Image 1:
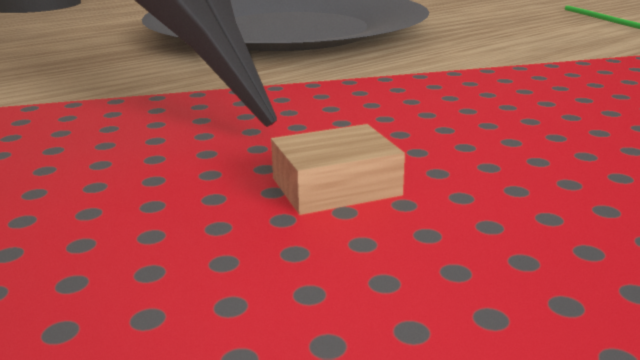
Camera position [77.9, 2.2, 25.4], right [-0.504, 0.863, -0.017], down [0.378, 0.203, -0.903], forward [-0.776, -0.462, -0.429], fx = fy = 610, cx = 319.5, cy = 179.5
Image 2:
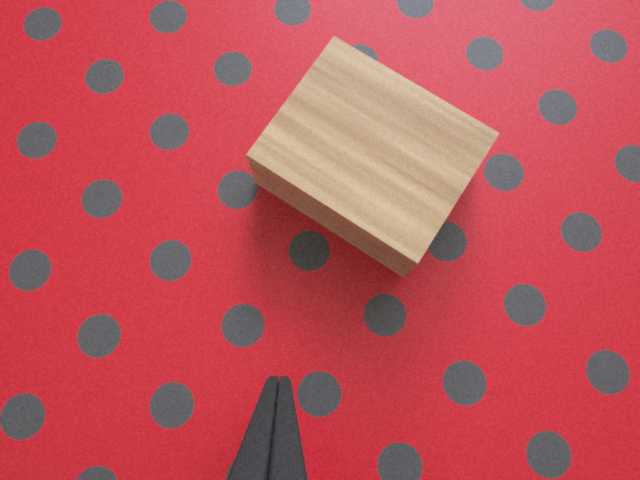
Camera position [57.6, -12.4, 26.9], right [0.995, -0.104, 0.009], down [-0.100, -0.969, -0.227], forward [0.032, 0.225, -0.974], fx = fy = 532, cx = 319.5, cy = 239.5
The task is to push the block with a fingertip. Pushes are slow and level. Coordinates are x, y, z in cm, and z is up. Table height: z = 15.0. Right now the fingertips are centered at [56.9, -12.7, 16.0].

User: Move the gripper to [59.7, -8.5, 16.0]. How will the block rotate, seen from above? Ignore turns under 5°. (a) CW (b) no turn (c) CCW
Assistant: c
